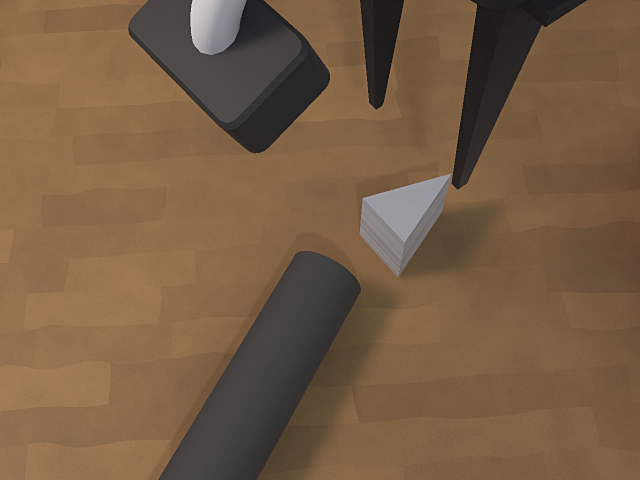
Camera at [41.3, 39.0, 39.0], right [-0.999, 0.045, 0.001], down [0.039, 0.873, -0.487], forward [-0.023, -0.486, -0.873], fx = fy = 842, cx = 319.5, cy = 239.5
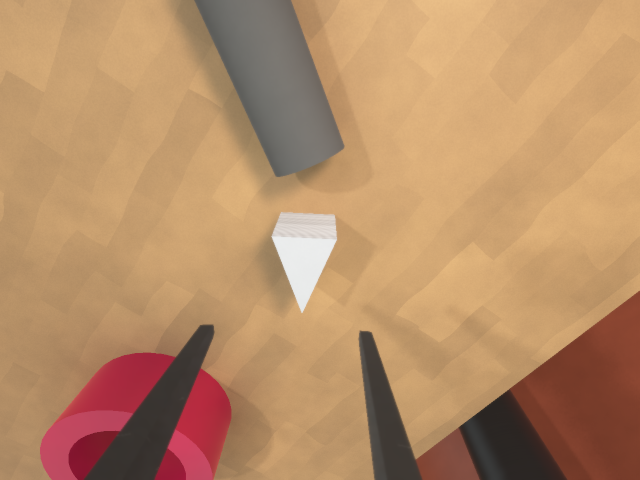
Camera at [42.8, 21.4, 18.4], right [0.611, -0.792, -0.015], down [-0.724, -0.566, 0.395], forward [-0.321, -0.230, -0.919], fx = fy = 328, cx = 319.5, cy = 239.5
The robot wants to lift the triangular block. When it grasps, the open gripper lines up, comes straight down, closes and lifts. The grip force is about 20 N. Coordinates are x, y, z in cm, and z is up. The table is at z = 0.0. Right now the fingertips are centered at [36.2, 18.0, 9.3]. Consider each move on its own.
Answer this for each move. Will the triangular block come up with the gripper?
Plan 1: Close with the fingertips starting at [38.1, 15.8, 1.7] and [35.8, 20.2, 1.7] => Yes
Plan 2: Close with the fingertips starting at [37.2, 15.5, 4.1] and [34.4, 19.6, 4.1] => No
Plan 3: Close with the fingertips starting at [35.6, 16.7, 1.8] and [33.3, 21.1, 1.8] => No
